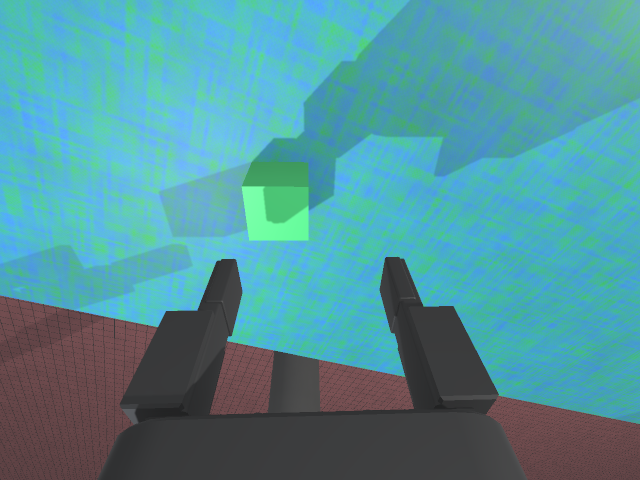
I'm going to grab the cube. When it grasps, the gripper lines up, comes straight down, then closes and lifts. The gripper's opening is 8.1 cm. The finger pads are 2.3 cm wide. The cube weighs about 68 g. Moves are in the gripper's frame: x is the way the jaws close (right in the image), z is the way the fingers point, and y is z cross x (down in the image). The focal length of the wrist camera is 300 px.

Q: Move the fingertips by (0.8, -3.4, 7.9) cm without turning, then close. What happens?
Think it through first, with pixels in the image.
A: Open fingertips: (265, 165) and (377, 165)
Their height above the table: 1.2 cm
Way in: a finger hits the cube at (249, 201).
Answer: A finger hits the cube on the way in.
